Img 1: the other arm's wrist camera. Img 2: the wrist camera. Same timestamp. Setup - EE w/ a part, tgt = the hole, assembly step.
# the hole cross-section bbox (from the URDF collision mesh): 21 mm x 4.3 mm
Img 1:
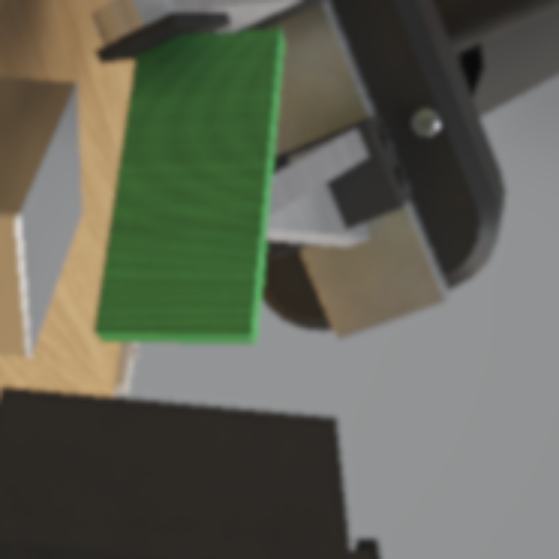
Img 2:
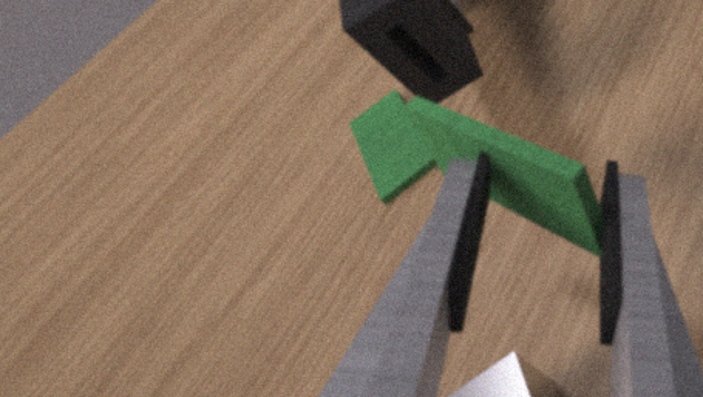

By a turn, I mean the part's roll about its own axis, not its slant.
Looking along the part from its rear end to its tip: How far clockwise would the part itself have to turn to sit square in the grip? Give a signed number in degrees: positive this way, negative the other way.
32.4

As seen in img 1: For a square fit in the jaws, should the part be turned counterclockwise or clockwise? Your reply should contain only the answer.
counterclockwise
